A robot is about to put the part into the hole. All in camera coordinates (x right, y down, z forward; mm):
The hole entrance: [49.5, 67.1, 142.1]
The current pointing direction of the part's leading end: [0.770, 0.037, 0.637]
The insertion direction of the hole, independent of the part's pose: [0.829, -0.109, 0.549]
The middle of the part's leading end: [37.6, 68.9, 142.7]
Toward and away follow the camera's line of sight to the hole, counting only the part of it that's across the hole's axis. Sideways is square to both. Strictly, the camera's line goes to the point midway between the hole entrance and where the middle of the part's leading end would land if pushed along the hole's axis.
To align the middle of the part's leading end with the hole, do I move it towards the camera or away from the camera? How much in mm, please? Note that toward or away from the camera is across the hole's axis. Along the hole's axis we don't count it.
towards, 5.9 mm
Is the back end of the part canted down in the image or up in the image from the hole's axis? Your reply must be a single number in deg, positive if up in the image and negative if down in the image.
2
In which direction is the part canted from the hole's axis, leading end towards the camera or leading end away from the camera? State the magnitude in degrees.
away, 10 degrees
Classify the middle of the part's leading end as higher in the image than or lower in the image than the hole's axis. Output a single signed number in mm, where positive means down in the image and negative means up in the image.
-4.0
